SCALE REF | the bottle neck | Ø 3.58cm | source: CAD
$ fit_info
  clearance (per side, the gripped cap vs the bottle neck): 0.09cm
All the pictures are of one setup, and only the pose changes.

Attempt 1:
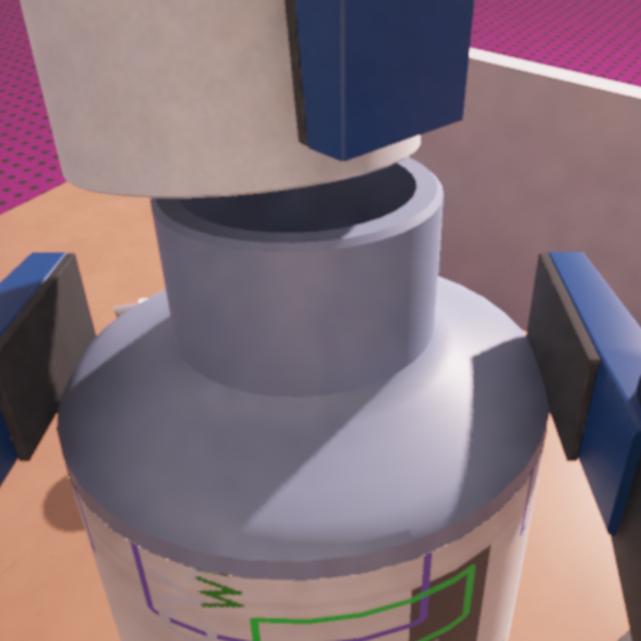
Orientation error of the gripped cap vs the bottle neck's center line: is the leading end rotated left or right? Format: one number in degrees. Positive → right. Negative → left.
2

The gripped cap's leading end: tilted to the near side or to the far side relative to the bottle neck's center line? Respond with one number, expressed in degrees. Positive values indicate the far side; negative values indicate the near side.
-8
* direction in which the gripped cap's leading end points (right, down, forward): [0.06, 0.90, 0.43]

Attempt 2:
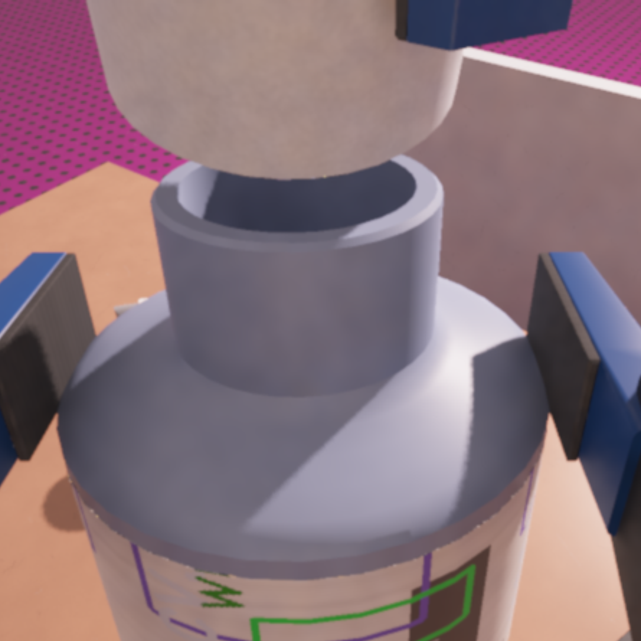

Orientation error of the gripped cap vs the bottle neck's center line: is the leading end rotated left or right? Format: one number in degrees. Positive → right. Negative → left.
-2

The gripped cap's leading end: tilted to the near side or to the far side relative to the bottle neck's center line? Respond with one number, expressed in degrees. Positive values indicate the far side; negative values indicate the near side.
22

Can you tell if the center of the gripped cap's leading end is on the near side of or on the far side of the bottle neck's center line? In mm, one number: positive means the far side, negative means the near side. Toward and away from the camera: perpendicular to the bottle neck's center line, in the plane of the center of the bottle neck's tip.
6
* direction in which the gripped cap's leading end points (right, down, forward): [-0.08, 0.58, 0.81]

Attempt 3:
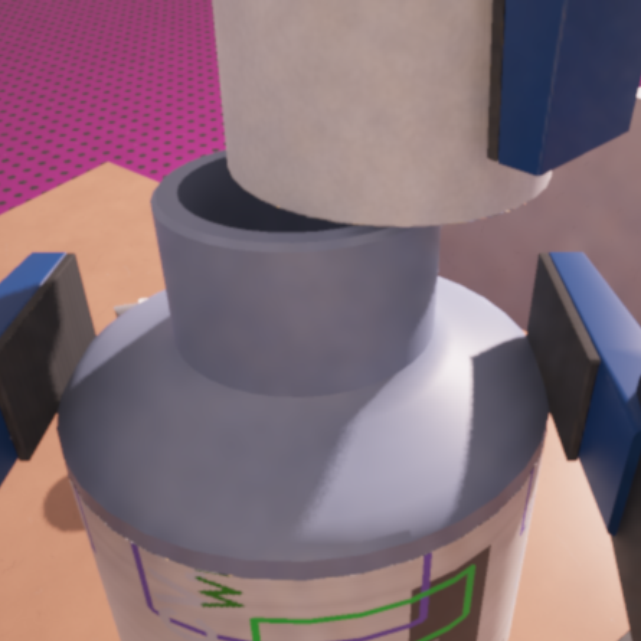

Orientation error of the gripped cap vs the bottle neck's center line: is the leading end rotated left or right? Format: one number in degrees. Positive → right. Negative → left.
-1

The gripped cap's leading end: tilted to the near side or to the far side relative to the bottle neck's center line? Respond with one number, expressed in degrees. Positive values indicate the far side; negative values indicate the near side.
2

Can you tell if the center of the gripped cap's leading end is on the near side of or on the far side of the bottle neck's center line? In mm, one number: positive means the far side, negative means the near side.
6
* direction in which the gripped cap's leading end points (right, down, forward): [-0.02, 0.82, 0.57]

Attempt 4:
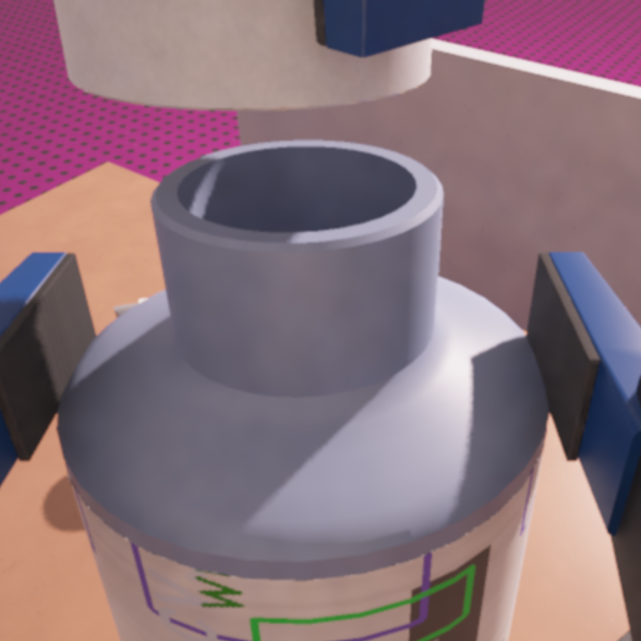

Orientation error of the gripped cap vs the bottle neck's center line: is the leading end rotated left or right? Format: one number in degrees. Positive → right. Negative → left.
-1

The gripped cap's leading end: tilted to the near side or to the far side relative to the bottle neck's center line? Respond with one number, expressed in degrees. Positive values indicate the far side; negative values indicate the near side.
-2

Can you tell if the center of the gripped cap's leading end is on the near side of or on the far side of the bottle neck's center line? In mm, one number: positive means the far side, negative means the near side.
5
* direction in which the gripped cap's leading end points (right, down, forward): [-0.02, 0.86, 0.51]

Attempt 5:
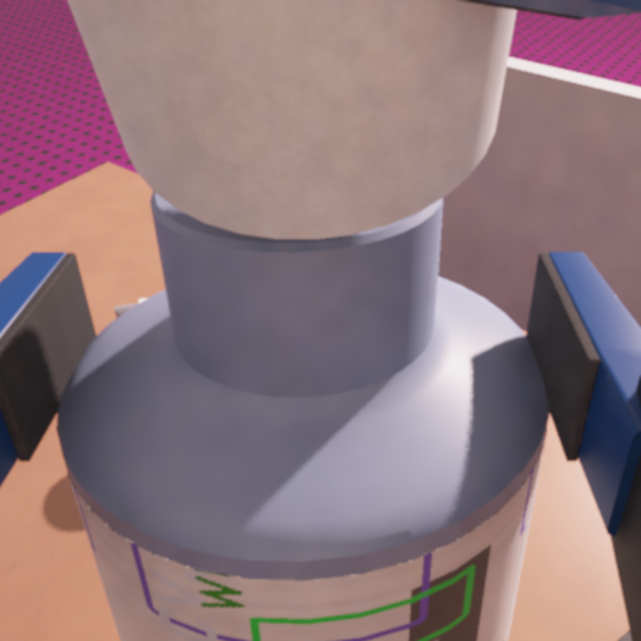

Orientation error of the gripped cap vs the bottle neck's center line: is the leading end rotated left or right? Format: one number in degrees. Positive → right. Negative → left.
3

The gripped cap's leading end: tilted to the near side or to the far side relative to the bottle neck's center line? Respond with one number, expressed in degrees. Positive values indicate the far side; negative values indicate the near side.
23

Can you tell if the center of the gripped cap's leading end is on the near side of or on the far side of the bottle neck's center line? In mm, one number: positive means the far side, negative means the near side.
-3
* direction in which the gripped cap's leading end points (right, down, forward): [0.02, 0.55, 0.83]

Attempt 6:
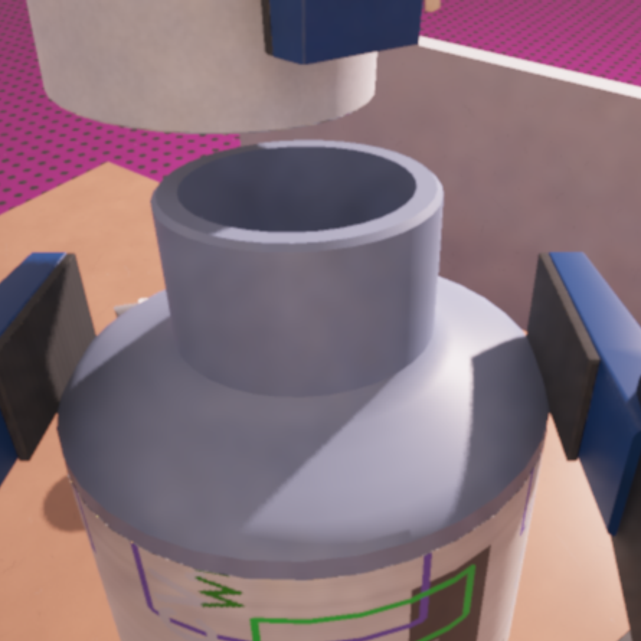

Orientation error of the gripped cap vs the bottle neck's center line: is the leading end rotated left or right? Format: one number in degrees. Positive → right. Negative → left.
-3

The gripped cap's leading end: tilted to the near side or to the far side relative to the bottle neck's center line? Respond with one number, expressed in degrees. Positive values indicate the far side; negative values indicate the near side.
2

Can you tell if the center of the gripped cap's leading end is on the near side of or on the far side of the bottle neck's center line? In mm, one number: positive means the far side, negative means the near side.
14
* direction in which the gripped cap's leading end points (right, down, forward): [-0.05, 0.82, 0.56]

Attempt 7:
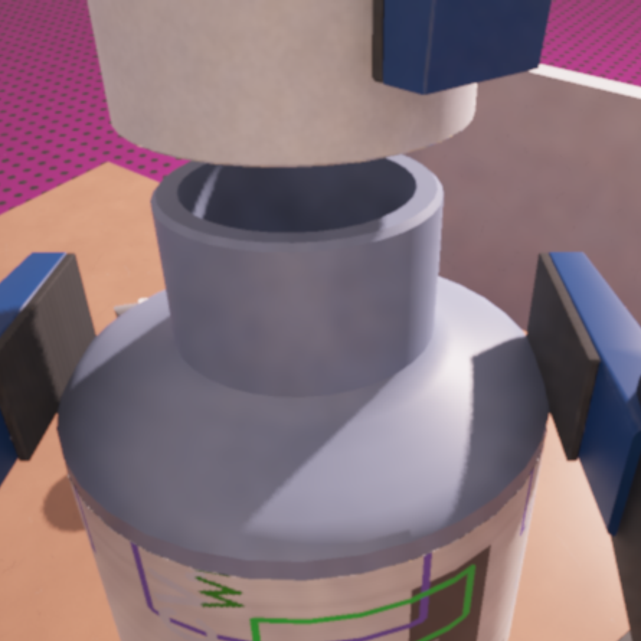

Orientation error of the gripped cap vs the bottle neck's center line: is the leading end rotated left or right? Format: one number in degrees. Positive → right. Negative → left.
0

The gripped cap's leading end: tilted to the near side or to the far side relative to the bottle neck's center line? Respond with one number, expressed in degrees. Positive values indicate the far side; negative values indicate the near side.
0

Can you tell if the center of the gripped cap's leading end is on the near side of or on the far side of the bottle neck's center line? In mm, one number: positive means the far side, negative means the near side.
1
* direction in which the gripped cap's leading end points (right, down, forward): [0.00, 0.84, 0.54]

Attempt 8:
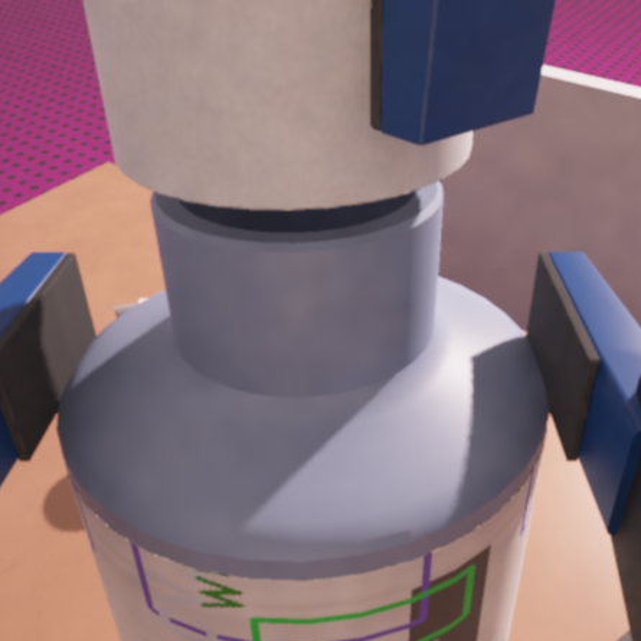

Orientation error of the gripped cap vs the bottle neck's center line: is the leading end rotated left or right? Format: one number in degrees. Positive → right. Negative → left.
0

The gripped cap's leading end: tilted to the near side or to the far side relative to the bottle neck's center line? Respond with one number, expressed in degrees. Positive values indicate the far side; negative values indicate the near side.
0

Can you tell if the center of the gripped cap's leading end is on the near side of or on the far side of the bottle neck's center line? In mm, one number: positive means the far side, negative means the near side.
0
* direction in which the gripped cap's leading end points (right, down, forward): [0.00, 0.84, 0.54]
